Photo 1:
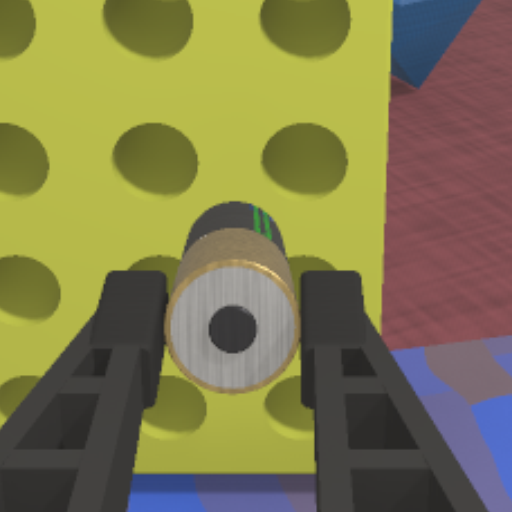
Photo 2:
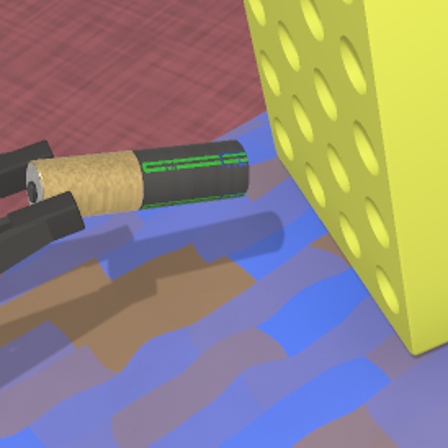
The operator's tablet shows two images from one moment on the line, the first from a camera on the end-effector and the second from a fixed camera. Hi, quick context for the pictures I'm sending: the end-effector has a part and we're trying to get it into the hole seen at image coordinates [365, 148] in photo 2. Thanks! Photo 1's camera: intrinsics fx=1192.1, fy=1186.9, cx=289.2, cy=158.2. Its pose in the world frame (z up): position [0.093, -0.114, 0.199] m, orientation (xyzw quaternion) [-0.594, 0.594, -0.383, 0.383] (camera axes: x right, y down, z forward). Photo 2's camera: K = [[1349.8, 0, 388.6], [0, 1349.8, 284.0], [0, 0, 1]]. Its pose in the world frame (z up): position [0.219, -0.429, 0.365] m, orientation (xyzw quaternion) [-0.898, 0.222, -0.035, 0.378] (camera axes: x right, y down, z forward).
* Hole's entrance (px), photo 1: (304, 162)
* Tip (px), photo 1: (234, 249)
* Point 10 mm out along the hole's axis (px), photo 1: (304, 182)
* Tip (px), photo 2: (238, 168)
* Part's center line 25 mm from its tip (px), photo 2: (163, 177)
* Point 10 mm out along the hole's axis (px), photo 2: (336, 159)
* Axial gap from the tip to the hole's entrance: 38.4 mm
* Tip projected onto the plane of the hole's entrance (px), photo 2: (348, 126)
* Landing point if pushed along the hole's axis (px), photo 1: (242, 164)
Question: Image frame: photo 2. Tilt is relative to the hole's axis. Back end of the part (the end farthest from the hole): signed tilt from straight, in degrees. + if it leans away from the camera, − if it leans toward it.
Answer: -15°
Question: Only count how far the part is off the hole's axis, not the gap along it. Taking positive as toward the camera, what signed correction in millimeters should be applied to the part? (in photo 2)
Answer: +10.4 mm
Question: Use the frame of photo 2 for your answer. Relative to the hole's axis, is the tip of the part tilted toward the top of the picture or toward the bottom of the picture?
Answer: Down
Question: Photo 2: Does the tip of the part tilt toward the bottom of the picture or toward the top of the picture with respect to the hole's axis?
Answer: Down
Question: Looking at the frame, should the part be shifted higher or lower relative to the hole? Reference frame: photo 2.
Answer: Lower
